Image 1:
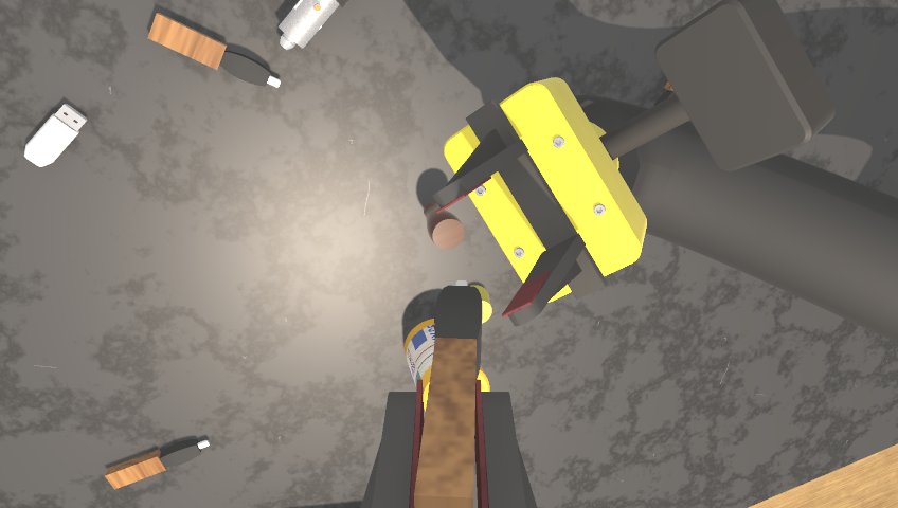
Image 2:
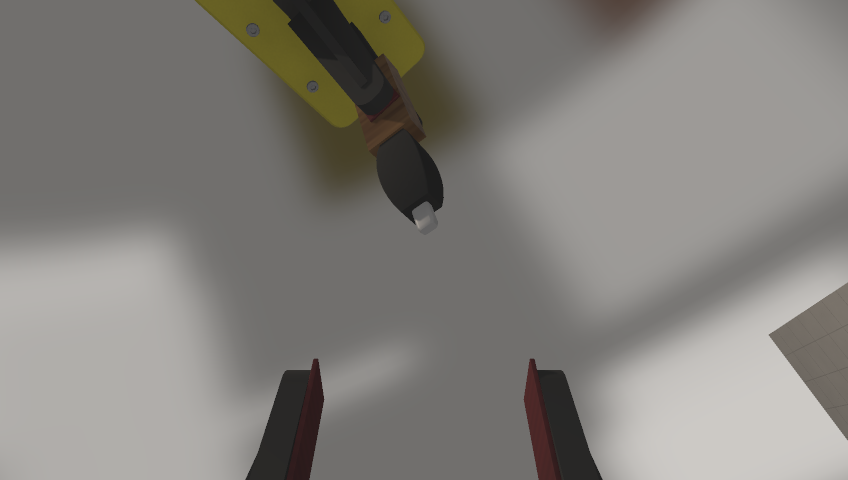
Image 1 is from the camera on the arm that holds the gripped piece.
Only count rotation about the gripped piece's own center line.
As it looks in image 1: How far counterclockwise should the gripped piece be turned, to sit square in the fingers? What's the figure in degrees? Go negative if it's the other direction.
0.2
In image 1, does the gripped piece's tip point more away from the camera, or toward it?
Away
